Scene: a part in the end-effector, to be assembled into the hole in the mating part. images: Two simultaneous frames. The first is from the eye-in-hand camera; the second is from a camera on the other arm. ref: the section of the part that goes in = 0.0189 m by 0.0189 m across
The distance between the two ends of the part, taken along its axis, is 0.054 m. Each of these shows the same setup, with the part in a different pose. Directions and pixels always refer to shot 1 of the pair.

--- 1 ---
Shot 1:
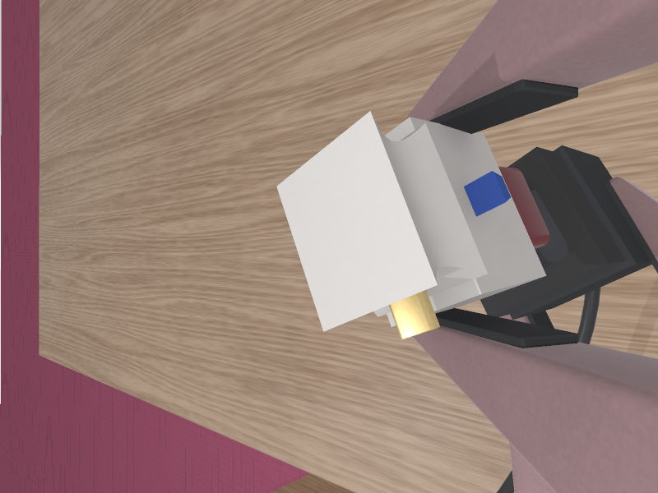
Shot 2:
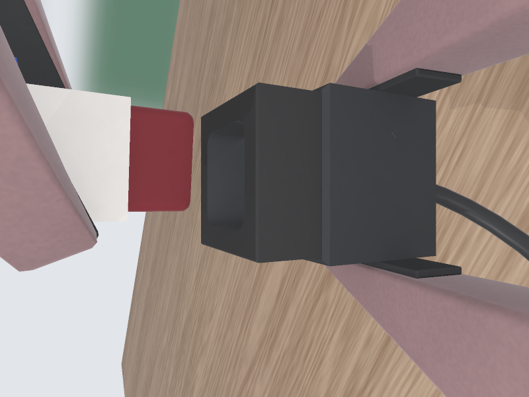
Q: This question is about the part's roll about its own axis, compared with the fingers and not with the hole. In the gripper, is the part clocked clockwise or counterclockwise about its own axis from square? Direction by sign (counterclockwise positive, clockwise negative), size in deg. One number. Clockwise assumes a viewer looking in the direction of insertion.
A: 22

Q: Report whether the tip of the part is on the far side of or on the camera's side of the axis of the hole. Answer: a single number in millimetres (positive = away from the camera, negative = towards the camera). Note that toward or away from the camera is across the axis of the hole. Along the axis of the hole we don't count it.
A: -1.3

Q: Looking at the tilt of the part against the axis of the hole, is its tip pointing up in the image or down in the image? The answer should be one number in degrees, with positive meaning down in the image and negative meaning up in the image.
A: -2

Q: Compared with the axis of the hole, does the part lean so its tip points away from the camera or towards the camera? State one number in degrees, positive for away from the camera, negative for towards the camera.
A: 2

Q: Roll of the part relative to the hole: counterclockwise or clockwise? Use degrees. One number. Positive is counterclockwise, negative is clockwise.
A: -6

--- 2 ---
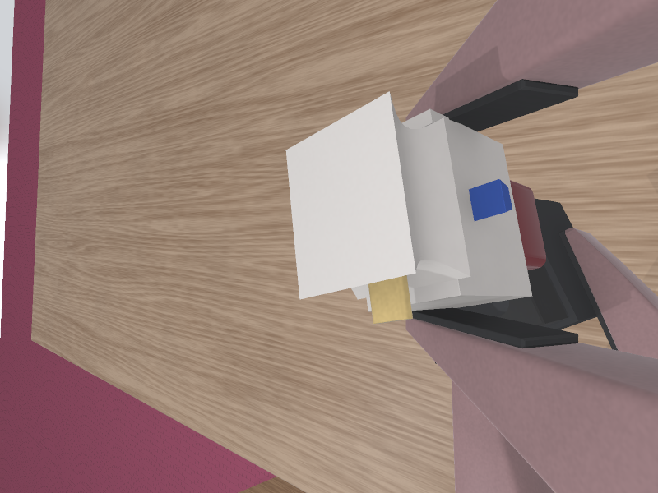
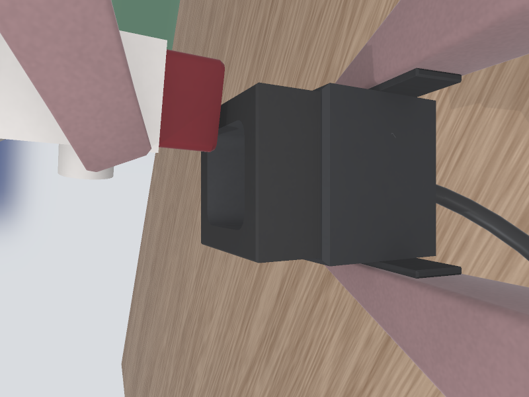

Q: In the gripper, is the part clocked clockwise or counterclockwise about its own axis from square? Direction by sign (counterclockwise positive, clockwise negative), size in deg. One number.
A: 13

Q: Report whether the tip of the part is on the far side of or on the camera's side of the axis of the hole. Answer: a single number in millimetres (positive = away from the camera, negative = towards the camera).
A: -12.4

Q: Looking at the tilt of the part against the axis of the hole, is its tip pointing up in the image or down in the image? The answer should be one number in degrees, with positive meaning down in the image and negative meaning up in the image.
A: 4

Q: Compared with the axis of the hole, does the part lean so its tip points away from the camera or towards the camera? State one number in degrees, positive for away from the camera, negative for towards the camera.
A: 1

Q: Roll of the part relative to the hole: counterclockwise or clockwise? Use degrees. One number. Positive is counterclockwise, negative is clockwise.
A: -13

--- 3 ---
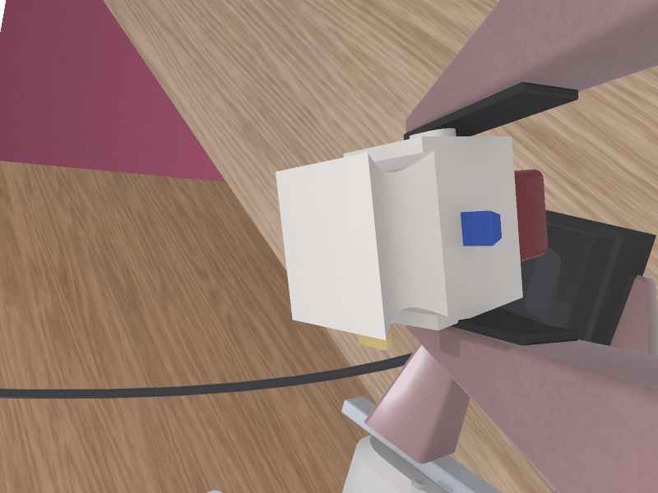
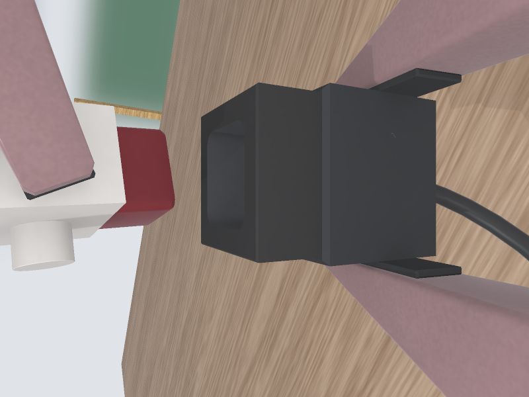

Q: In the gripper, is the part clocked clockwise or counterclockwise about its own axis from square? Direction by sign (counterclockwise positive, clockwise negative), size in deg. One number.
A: 0

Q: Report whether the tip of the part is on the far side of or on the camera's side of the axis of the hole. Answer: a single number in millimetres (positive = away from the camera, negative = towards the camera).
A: -4.9

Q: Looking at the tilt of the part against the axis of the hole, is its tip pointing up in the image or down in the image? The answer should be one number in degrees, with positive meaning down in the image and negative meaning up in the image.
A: -8

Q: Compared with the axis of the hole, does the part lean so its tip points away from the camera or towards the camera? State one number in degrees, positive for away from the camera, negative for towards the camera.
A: -5

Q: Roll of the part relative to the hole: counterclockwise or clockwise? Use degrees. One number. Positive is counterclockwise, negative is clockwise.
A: 16

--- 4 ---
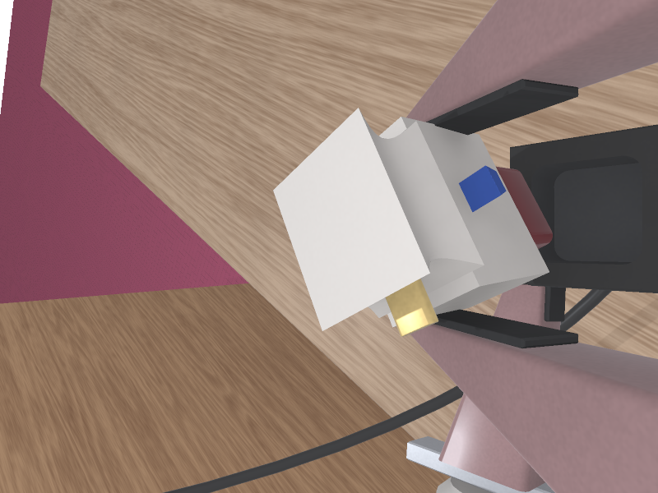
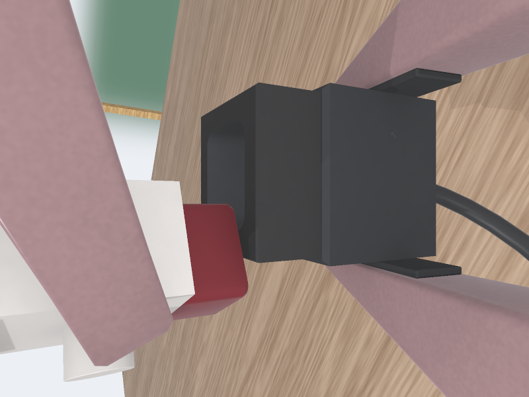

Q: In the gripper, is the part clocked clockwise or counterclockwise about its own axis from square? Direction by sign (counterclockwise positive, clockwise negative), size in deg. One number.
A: 26

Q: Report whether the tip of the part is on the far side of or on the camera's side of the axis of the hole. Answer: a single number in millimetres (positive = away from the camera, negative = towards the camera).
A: 17.2

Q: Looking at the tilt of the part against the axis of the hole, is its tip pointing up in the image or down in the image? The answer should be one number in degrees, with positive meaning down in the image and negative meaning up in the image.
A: -2

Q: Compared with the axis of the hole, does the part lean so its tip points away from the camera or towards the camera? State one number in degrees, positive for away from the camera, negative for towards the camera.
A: 1

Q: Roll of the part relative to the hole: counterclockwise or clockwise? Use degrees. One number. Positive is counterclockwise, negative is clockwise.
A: 26

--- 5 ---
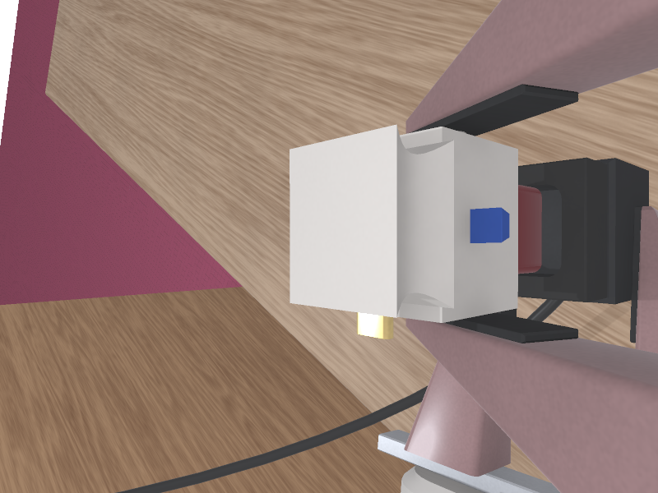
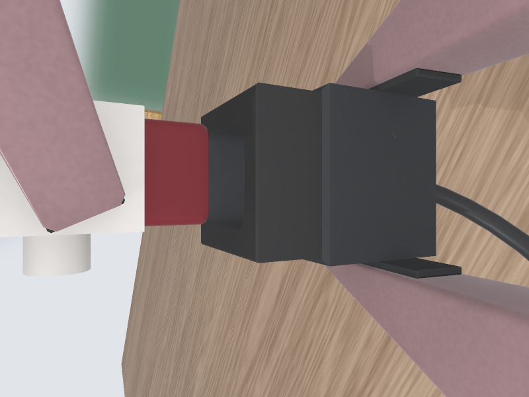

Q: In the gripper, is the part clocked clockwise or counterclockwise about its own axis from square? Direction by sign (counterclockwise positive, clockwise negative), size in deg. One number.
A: 0

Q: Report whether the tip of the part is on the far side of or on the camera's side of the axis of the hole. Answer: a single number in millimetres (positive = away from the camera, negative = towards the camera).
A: 0.0

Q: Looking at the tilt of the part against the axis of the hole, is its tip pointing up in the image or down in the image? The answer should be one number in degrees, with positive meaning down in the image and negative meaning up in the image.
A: 0

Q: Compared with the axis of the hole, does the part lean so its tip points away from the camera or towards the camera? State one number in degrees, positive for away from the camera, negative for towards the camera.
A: 0

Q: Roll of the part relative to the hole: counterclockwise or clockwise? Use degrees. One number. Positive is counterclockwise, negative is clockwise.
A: 0
